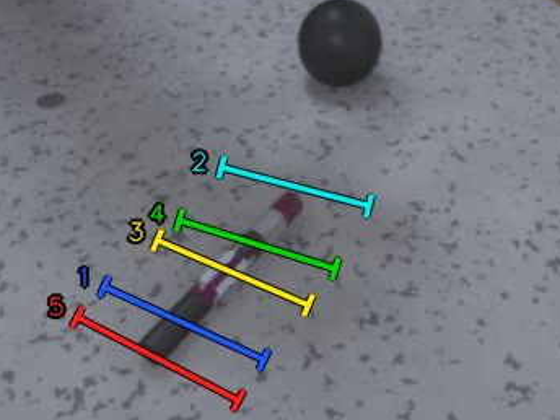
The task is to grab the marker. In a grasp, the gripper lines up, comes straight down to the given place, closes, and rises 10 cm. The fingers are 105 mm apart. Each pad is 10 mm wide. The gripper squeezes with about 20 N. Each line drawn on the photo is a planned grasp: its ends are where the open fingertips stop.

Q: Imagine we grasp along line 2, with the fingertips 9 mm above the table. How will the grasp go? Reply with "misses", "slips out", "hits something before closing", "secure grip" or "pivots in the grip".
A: misses
